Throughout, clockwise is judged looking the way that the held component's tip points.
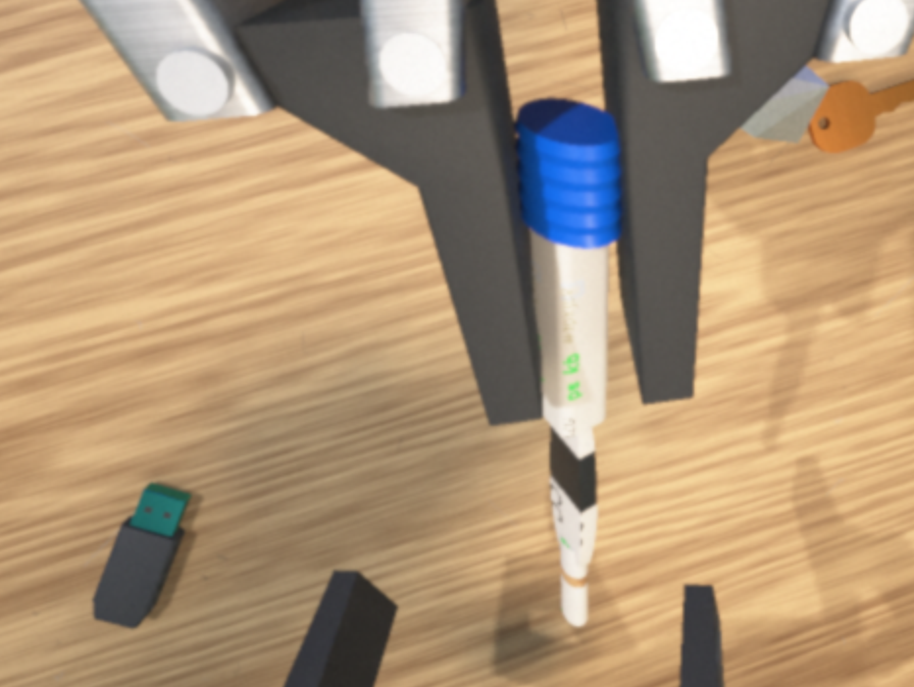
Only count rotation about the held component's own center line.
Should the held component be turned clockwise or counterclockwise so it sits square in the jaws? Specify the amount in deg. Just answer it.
Clockwise, 29.2°
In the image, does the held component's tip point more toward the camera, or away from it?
Away
